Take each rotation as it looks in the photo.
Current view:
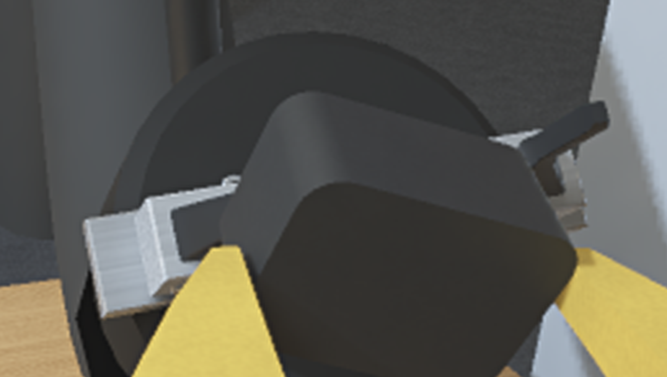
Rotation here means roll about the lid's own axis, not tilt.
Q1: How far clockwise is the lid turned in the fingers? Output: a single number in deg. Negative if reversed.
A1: 17.1
